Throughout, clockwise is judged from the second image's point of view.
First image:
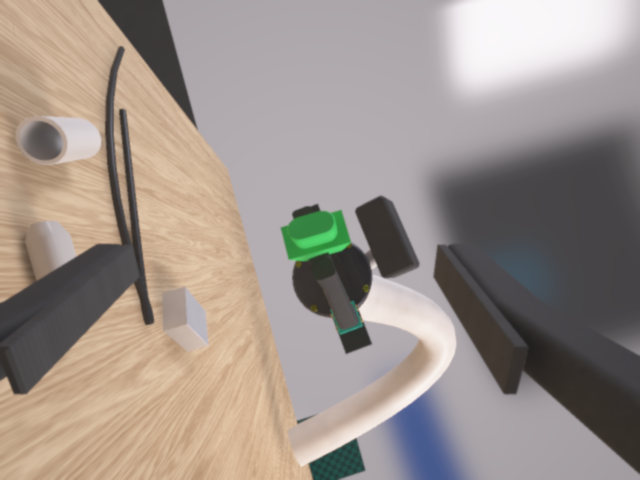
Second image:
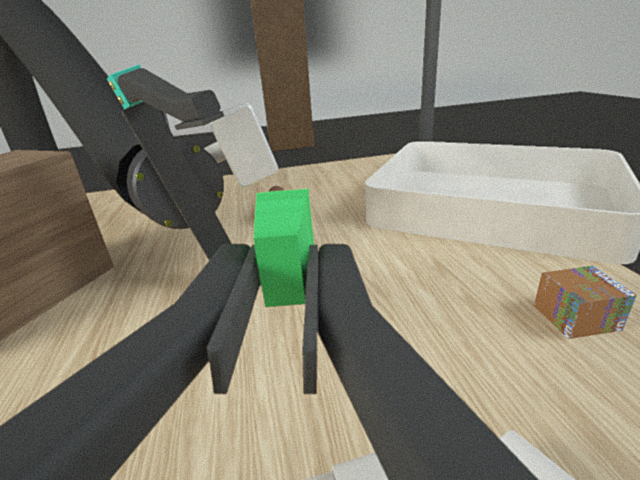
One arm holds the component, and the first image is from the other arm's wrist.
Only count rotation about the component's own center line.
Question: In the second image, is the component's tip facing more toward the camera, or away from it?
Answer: away
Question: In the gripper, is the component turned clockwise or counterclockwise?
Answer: counterclockwise
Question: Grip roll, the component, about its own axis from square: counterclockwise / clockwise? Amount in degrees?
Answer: counterclockwise, 5°
